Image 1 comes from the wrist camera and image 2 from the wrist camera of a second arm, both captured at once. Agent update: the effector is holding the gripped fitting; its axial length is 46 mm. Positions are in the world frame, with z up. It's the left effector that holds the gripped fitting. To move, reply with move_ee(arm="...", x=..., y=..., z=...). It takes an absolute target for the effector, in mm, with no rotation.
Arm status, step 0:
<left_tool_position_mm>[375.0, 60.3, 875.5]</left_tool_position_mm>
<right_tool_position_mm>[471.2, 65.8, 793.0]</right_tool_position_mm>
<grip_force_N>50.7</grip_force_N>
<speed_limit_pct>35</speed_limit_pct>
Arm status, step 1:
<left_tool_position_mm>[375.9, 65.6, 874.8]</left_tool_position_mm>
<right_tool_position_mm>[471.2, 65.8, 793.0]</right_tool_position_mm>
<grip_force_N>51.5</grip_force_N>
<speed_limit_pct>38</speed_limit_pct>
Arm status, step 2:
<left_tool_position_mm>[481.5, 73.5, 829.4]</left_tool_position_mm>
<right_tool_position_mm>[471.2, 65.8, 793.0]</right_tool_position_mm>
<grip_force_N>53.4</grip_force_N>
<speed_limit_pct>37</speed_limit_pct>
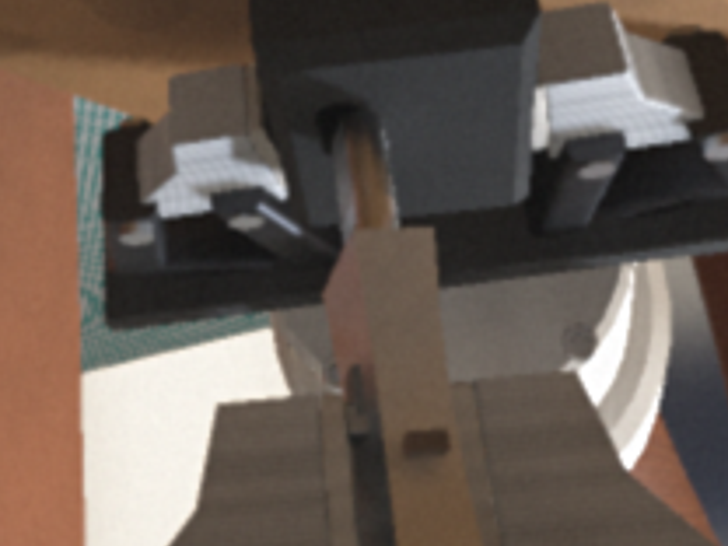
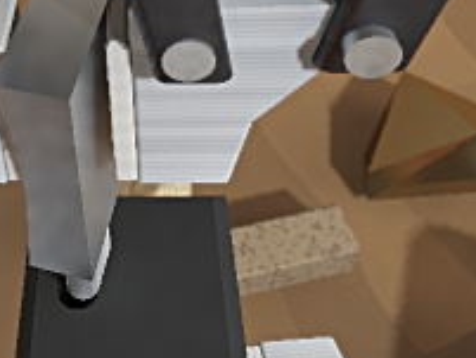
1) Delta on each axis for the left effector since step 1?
[105.6, 7.9, -45.4]
